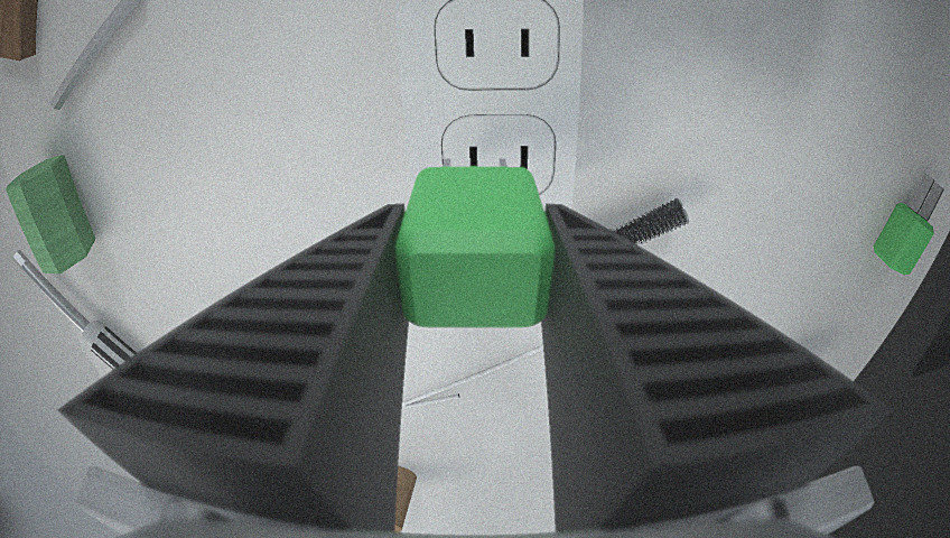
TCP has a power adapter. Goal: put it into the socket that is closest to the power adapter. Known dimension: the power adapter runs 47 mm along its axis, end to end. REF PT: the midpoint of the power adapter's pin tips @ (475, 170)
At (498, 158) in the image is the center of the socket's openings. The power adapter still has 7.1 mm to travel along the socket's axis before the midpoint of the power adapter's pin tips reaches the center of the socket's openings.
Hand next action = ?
Tilt the power adapter's back end 2° to the left, pivoting on its tip. Move the power adapter 5.7 mm to the right. Then slide it straight in.
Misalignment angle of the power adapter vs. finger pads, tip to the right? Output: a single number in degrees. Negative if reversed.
0
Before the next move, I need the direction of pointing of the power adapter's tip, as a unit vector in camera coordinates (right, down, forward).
[0.00, -0.57, 0.82]
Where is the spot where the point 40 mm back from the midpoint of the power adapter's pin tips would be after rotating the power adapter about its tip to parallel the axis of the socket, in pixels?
(465, 266)
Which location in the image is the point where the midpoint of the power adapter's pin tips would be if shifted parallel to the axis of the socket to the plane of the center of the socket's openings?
(476, 159)
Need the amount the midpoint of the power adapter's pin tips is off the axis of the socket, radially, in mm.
5.8 mm
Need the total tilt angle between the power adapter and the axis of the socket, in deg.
2°
